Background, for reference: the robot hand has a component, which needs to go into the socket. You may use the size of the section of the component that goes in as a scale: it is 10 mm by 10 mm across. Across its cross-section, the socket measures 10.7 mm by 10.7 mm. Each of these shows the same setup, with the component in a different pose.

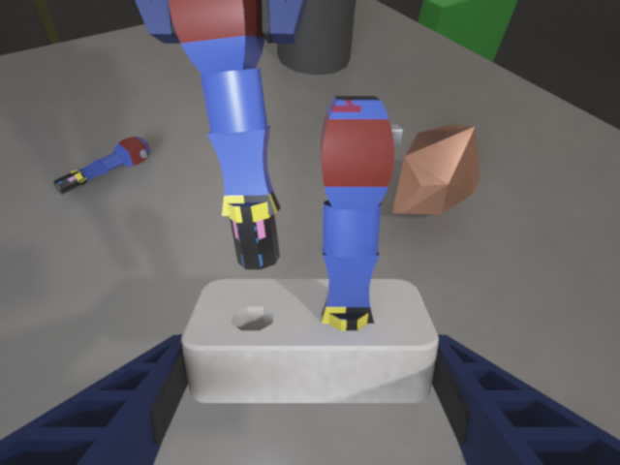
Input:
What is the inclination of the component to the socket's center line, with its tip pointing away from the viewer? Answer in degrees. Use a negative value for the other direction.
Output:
-3

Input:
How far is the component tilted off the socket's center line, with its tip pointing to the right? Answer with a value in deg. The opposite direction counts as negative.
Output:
5
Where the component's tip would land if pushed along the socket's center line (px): (262,311)
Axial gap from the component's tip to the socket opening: 15.2 mm

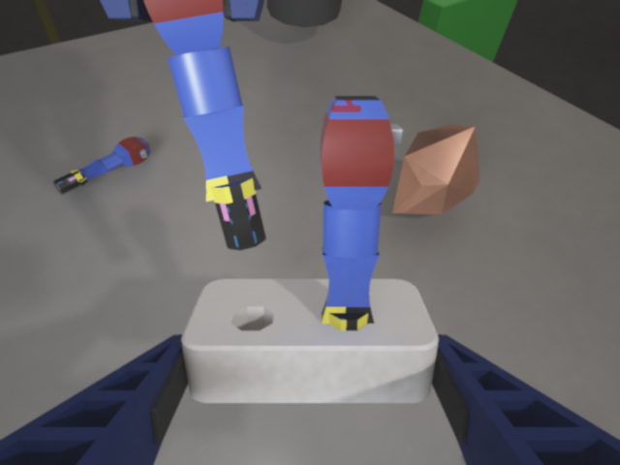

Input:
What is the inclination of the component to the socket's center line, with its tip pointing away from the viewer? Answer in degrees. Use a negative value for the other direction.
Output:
-2

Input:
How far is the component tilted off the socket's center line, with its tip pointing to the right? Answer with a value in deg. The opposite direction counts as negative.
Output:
10
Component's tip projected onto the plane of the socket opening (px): (250,305)
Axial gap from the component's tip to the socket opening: 19.4 mm

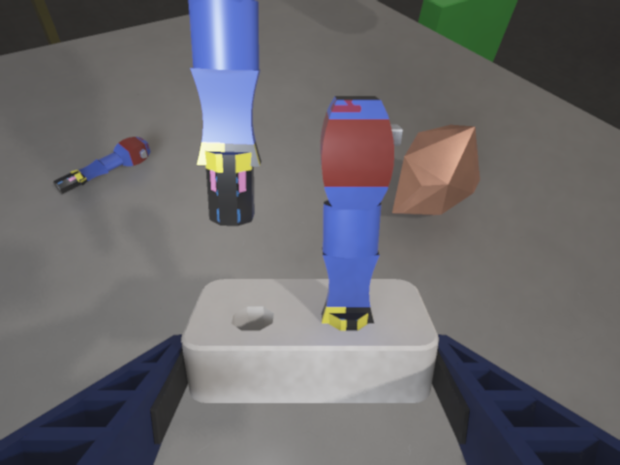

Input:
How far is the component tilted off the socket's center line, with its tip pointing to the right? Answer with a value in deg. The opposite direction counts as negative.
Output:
-2
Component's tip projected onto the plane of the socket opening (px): (240,317)
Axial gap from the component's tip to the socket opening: 28.1 mm

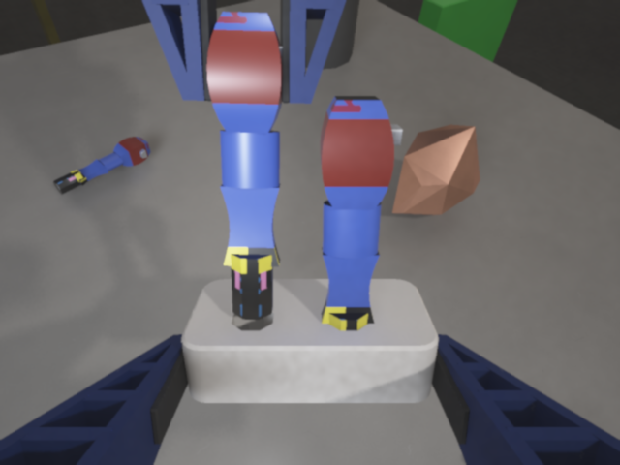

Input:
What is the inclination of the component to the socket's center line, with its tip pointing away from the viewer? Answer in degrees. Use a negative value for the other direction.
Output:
-5

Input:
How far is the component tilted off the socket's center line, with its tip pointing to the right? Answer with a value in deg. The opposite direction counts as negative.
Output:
-2
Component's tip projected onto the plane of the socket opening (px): (253,318)
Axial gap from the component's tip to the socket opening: 2.7 mm

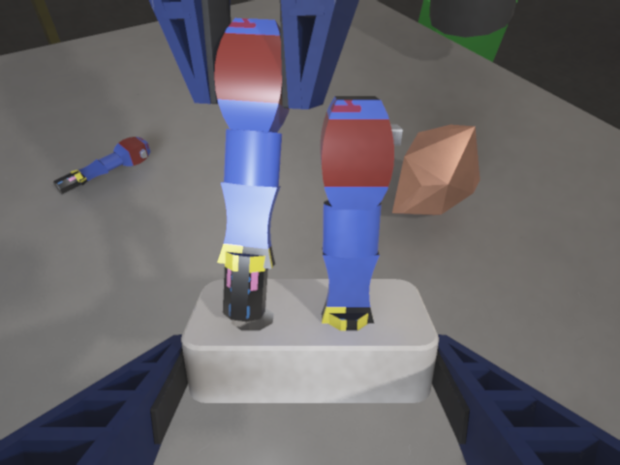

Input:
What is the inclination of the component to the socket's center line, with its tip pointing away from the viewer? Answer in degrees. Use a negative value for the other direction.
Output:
-12

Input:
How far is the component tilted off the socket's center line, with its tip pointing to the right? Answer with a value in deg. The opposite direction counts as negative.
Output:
-7
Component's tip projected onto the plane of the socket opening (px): (244,323)
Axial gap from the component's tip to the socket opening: 2.9 mm
